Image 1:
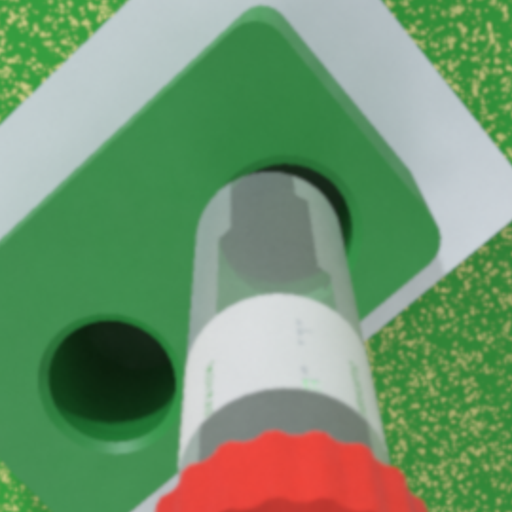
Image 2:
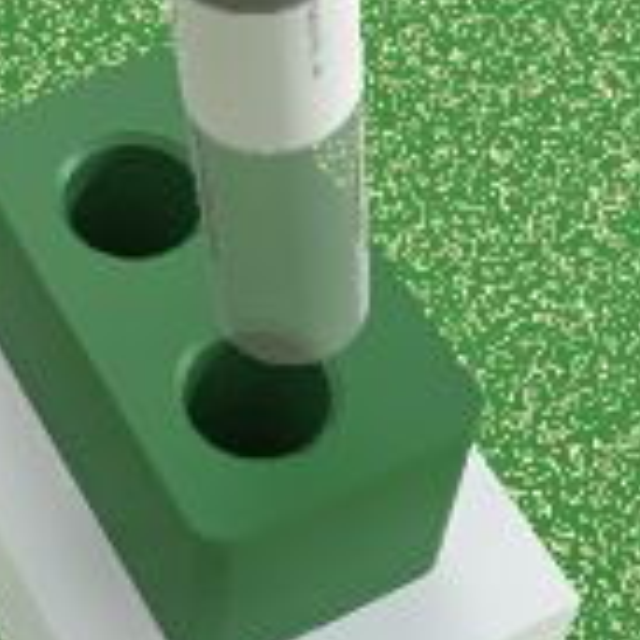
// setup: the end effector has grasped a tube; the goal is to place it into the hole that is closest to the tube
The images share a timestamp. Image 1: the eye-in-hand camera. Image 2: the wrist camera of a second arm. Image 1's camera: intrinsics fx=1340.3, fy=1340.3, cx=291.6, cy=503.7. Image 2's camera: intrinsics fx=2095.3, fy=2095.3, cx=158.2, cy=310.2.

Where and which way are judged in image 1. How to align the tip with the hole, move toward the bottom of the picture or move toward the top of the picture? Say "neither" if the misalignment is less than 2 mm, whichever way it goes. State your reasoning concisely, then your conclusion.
Tip at [268, 241], hole at [285, 233]
Gap along the axis ≈ 18.9 mm
Pushed straight in, it lands at [270, 214]
Its miss has a component of 19.1 px toward the top of the picture
Scale that way ≈ 6.74 px/mm
Offset = 19.1 / 6.74 = 2.8 mm
Final answer: Down

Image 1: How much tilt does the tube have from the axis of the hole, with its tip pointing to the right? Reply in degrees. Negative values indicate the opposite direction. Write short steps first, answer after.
Tip at [268, 241]
50 mm back along its center line: [279, 401]
If it were straight, that would be at [260, 346]
The difference has a component of 18.0 px to the right
At about 9.81 px/mm, that's 18.0 / 9.81 = 1.8 mm
Its back end leans asin(1.8 / 50) = 2° that way, so its tip points to the left
Final answer: -2

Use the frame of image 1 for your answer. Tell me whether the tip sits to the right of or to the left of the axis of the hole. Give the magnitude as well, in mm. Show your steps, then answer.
Tip at [268, 241], hole at [285, 233]
Gap along the axis ≈ 18.9 mm
Pushed straight in, it lands at [270, 214]
Its miss has a component of 15.1 px to the left
Scale that way ≈ 6.73 px/mm
Offset = 15.1 / 6.73 = 2.2 mm
Final answer: Left, 2.2 mm

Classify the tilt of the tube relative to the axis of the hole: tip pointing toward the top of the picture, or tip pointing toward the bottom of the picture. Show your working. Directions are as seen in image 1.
Tip at [268, 241]
50 mm back along its center line: [279, 401]
If it were straight, that would be at [260, 346]
The difference has a component of 56.3 px toward the bottom of the picture
At about 9.39 px/mm, that's 56.3 / 9.39 = 6.0 mm
Its back end leans asin(6.0 / 50) = 7° that way, so its tip points toward the top of the picture
Final answer: Up
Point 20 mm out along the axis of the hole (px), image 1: [285, 264]
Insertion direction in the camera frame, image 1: [0.00, -0.39, 0.92]
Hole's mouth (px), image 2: [257, 389]
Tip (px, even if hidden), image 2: [292, 303]
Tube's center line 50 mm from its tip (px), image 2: [268, 51]
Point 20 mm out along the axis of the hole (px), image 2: [267, 308]
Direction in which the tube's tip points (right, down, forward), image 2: [0.10, 0.53, 0.84]
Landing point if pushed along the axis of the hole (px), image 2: [281, 379]

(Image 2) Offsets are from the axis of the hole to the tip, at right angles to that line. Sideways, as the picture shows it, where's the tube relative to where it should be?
Too far right

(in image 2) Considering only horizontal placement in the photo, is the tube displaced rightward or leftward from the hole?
It's displaced rightward.
